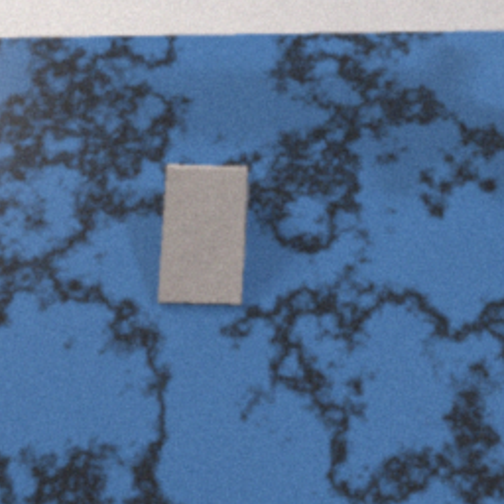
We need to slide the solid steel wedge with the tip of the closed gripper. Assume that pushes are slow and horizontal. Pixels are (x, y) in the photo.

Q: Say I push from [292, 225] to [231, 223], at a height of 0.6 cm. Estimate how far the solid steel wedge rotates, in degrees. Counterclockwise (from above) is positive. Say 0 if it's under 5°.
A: 0
